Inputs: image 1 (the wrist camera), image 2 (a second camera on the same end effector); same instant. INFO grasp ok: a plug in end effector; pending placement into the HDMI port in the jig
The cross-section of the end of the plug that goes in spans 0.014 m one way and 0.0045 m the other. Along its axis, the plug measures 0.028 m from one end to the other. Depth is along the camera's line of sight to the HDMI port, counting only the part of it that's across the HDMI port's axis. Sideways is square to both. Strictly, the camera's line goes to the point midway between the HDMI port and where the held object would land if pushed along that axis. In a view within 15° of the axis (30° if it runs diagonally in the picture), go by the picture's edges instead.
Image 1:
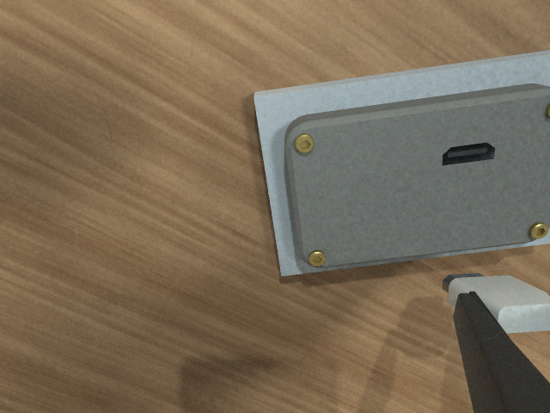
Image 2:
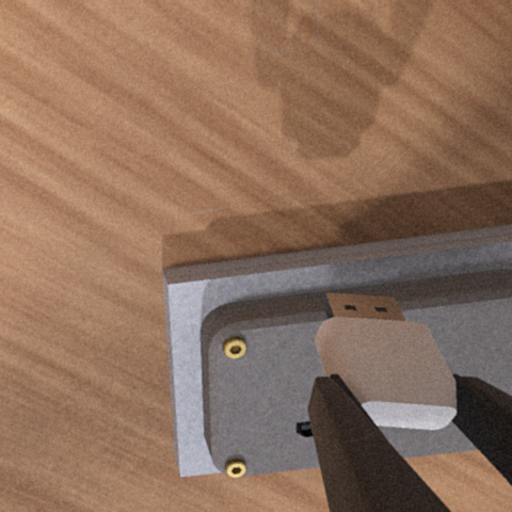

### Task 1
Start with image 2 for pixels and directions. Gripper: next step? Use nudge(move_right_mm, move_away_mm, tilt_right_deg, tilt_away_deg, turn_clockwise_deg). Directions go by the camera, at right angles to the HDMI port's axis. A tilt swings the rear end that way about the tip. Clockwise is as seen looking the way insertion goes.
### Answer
nudge(-22.4, 32.6, 15, -8, -8)
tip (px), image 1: [463, 280]
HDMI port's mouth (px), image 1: [468, 153]
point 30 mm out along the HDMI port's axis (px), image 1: [529, 195]
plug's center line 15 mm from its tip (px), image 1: [494, 298]
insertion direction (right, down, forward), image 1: [-0.01, -0.42, 0.91]
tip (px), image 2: [355, 301]
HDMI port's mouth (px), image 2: [325, 427]
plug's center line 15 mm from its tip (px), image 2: [378, 356]
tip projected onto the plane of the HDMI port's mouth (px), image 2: [343, 289]
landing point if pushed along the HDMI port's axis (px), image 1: [455, 270]
